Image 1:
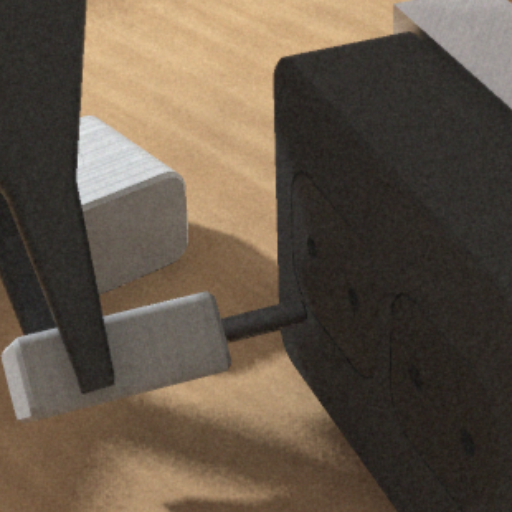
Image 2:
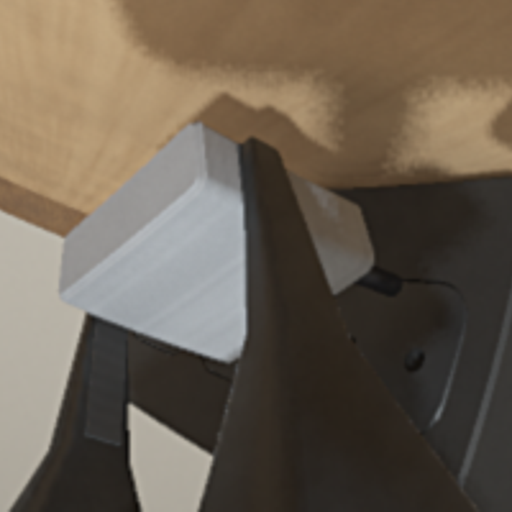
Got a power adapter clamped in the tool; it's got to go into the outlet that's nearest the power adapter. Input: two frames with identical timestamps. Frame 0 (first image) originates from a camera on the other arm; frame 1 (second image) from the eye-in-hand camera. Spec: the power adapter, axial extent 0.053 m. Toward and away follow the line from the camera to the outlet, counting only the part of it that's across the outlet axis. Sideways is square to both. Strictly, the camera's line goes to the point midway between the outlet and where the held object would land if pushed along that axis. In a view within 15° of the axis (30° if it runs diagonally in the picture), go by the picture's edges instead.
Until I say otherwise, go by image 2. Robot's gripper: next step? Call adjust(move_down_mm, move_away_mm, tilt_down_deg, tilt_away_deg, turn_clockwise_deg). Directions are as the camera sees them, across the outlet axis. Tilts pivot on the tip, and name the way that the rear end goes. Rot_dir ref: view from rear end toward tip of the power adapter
adjust(6.6, -0.6, 2, 3, 39)
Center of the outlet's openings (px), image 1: [332, 274]
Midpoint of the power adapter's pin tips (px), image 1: [291, 314]
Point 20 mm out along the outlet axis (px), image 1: [233, 299]
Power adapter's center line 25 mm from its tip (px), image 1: [164, 346]
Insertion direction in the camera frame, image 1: [0.91, -0.24, 0.34]
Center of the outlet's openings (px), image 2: [379, 353]
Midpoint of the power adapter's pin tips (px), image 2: [357, 312]
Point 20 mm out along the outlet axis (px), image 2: [301, 333]
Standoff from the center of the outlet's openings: 8.5 mm
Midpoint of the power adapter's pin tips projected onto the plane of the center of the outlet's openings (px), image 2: [387, 321]
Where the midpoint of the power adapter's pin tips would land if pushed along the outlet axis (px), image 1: [333, 303]
